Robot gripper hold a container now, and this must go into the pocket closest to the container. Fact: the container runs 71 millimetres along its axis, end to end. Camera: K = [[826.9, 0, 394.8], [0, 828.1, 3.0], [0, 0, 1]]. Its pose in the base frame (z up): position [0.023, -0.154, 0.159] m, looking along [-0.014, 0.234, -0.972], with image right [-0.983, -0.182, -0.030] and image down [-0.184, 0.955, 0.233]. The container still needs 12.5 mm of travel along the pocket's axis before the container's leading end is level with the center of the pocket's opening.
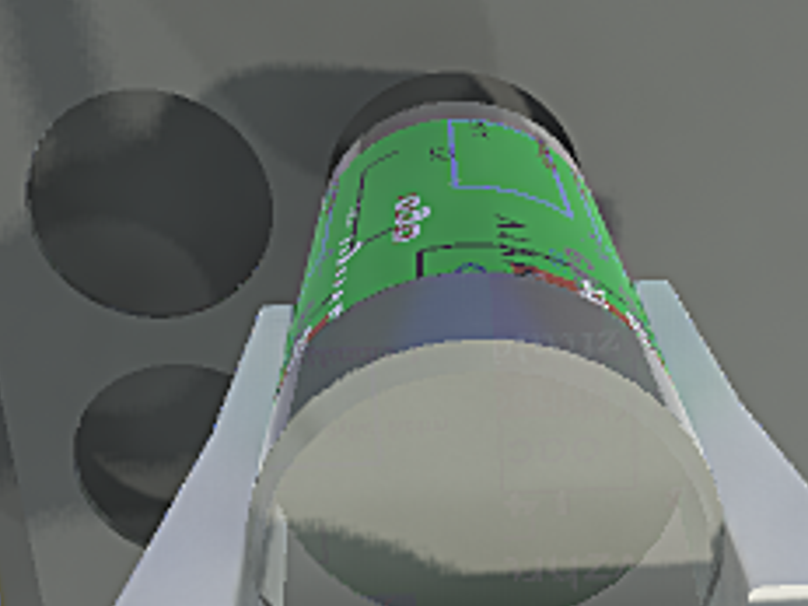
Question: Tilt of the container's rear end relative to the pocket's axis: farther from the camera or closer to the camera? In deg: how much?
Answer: 0°
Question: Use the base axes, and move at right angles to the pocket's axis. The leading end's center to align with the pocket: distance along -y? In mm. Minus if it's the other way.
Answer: -0.1
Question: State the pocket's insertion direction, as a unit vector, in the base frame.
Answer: [0.00, 0.00, -1.00]
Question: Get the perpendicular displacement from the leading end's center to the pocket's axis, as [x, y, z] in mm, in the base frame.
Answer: [0.0, 0.1, 0.0]
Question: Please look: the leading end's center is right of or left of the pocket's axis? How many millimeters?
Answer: 0.0 mm
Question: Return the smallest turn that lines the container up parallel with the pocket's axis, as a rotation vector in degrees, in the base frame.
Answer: [0, 0, 0]
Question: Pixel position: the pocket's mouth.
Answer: (453, 192)
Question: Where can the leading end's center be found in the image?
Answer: (455, 223)
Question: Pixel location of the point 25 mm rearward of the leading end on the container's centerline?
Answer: (462, 302)
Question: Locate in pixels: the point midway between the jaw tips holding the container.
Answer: (462, 302)
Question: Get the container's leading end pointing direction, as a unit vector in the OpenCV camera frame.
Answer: [0.03, -0.23, 0.97]
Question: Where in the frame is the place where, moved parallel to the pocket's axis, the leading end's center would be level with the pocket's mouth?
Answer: (453, 192)
